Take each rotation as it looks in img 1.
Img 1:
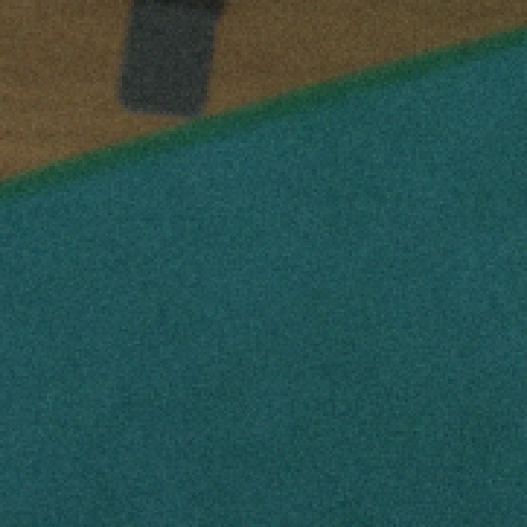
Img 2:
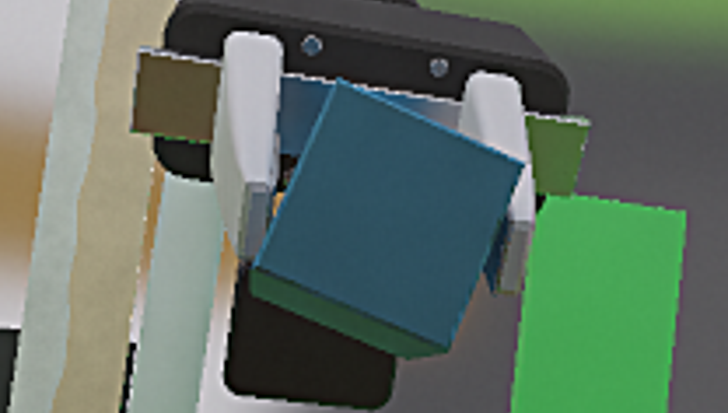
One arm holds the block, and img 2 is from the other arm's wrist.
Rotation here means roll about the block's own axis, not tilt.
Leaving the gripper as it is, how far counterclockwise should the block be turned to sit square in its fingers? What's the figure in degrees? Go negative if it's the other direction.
-16
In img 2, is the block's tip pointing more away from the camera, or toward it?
toward
